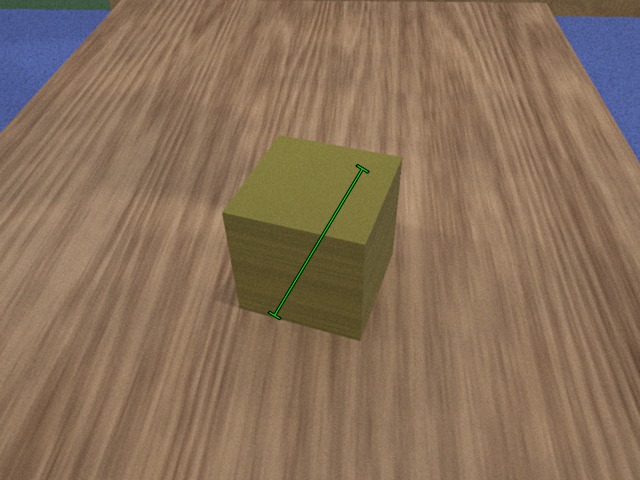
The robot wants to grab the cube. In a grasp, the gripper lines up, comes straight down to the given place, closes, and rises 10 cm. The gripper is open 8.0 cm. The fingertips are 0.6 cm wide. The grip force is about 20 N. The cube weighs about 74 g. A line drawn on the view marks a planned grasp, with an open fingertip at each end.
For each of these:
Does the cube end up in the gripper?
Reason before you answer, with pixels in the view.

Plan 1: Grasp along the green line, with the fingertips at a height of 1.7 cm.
Open fingertips: (274, 315) and (362, 168)
Way in: clear.
The fingers overlap it by 2.6 cm from their tips.
Width at the pads: 4.3 cm
Once gripped, the pads press on it head-on.
Weight: about 74 g
Center of mass: (318, 235), 0.1 cm horizontally from the middle of where it's gripped
The pads can hold that.
Answer: Yes.
